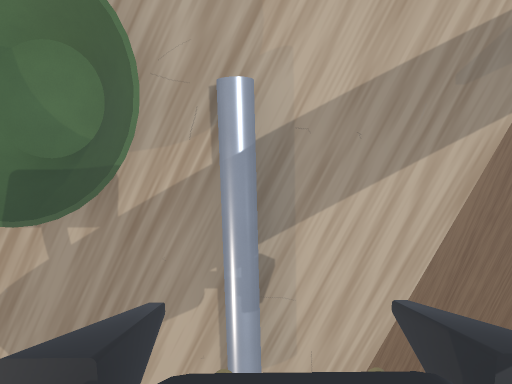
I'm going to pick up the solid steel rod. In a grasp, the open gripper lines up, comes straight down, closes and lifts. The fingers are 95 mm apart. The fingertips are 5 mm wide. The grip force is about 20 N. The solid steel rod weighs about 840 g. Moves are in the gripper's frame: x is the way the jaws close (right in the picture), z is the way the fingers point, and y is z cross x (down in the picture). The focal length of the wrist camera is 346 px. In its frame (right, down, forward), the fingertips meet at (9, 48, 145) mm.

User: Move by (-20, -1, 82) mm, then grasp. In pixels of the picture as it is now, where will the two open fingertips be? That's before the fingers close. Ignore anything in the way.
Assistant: (165, 248) and (311, 247)

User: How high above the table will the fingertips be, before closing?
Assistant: 32 mm

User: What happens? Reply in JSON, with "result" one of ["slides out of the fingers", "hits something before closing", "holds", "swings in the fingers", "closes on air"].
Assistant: {"result": "closes on air"}

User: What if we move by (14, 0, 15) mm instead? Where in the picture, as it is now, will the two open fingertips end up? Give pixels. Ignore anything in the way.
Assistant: (204, 292) and (409, 290)

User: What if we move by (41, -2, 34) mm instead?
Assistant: (260, 272) and (444, 271)
